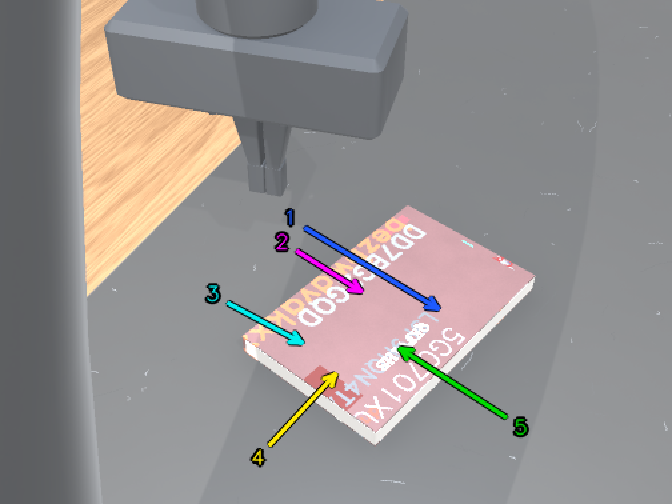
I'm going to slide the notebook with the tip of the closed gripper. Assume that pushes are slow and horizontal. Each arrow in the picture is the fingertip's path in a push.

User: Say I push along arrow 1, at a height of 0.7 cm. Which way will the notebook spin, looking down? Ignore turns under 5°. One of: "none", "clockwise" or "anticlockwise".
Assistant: clockwise
